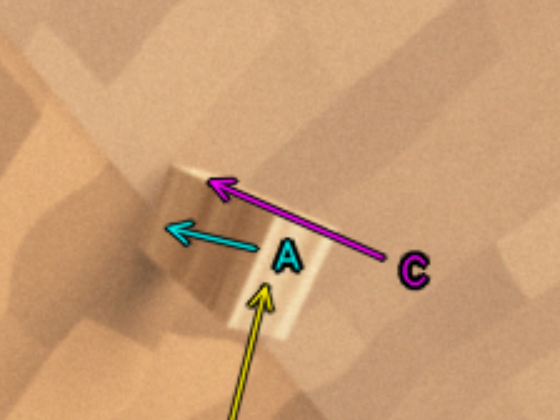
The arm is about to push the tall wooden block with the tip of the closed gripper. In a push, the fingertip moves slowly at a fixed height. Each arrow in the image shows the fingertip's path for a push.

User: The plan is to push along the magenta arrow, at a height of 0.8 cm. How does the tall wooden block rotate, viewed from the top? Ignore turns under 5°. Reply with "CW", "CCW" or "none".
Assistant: CCW
